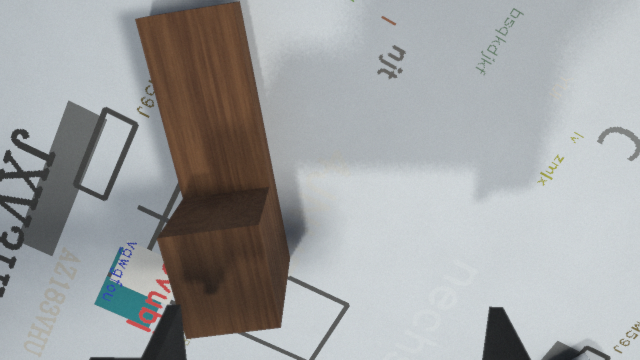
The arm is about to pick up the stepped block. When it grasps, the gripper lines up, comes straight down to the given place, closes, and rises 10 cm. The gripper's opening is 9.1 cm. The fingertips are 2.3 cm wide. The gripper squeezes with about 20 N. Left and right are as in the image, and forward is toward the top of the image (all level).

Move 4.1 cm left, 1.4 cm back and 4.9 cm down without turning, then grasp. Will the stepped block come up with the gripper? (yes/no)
yes

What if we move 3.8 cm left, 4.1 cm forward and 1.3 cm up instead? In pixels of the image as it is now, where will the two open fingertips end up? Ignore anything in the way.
(12, 230) and (367, 232)
